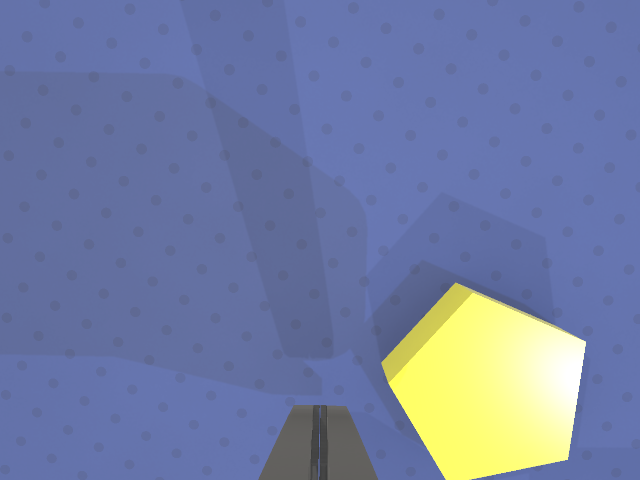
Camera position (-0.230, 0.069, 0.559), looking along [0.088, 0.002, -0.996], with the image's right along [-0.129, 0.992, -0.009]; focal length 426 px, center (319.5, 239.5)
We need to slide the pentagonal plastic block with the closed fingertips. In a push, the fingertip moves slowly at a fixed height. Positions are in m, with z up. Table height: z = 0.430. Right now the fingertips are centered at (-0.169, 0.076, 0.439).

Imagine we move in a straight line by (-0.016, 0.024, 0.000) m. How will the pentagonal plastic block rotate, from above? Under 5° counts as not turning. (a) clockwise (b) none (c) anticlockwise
a
